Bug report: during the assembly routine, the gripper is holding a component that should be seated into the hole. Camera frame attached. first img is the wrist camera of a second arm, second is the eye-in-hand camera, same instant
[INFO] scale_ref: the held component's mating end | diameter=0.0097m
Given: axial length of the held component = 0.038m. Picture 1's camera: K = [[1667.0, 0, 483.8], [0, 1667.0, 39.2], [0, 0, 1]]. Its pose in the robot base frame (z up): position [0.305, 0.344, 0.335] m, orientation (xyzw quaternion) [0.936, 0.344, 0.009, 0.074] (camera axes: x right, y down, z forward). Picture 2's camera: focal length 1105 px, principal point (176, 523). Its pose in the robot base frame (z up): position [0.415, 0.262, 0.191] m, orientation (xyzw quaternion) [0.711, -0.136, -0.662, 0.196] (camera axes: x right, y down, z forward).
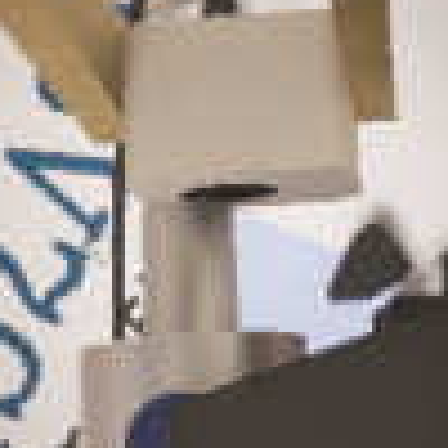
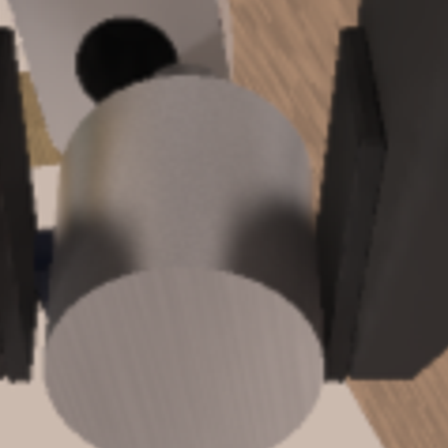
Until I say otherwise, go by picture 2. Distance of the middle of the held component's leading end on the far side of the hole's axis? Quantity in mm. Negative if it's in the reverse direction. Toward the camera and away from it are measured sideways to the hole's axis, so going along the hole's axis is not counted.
3.7
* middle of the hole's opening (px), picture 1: (229, 193)
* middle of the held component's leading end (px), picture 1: (187, 206)
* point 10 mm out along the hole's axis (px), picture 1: (233, 291)
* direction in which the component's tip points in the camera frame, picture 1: [-0.09, -0.96, 0.27]
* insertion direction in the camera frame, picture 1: [-0.09, -0.96, 0.27]
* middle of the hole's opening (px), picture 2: (127, 67)
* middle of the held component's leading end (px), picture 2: (186, 106)
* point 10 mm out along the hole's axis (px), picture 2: (122, 126)
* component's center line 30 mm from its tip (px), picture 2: (184, 309)
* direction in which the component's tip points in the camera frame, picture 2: [0.01, -0.79, 0.62]
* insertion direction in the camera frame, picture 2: [0.01, -0.78, 0.62]
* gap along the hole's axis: 0.1 mm
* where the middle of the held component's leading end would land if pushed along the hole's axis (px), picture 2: (186, 106)
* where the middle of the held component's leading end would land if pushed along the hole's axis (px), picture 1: (187, 205)
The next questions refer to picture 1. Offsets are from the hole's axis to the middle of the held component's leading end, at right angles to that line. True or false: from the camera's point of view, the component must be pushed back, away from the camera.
False
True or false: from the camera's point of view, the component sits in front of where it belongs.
False
